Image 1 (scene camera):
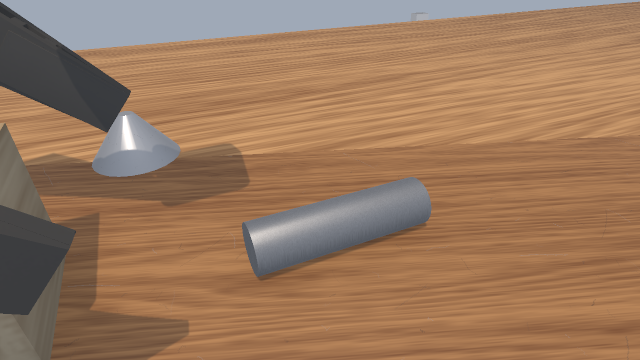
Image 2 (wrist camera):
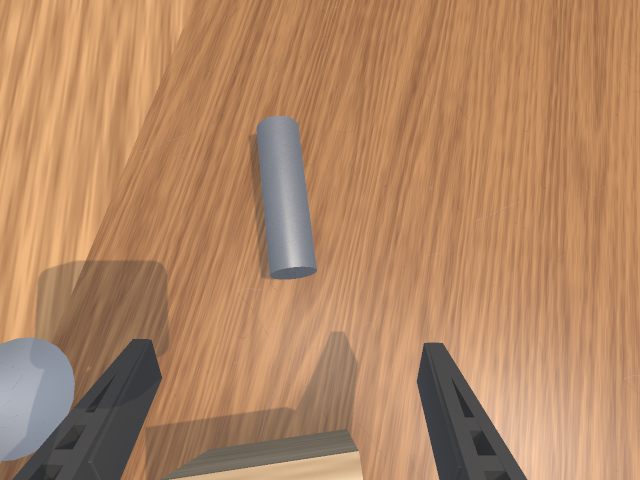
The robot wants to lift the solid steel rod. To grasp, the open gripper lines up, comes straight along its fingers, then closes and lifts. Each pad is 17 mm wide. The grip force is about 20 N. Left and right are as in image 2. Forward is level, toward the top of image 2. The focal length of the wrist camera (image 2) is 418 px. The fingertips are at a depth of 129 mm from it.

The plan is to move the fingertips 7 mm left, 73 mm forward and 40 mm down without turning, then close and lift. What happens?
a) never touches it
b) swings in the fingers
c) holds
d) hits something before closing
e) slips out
c

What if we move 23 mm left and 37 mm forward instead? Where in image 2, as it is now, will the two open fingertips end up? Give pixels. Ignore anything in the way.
(101, 245) and (341, 248)

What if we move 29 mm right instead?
(250, 359) and (513, 362)

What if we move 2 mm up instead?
(154, 358) and (421, 362)
